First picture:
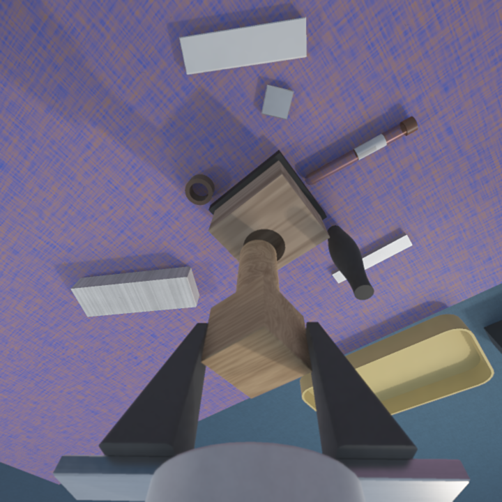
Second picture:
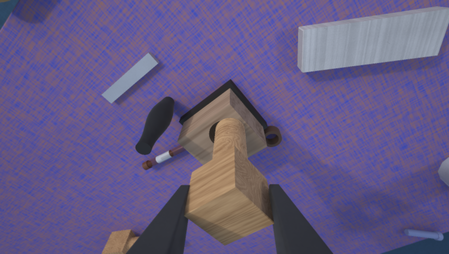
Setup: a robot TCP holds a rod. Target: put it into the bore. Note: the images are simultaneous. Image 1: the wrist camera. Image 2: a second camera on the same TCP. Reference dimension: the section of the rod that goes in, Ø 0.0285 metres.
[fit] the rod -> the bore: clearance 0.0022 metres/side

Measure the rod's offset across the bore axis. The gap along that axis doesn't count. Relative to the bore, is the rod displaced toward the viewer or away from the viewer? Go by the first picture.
Away from the viewer
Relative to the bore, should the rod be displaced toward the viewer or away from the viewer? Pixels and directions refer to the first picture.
Toward the viewer
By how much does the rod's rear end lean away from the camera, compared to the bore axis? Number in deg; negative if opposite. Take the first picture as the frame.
1
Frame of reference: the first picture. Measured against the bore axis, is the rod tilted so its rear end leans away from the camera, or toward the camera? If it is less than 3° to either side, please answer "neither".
neither
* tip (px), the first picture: [258, 255]
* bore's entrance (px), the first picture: [264, 247]
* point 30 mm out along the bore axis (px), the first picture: [264, 270]
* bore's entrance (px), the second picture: [225, 134]
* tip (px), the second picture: [230, 130]
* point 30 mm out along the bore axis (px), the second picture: [224, 153]
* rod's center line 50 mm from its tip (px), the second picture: [229, 164]
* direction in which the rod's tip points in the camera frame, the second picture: [0.03, -0.52, 0.85]
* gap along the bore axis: 0.0021 m
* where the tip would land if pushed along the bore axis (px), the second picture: [230, 129]
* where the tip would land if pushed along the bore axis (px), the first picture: [258, 254]
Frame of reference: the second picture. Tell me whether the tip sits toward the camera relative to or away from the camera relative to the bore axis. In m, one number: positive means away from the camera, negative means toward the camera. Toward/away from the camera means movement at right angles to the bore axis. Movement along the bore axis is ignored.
-0.0061
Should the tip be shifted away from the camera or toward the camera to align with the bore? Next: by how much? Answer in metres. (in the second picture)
away, 0.0061 m
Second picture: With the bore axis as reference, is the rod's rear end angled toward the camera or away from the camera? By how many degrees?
toward, 1°
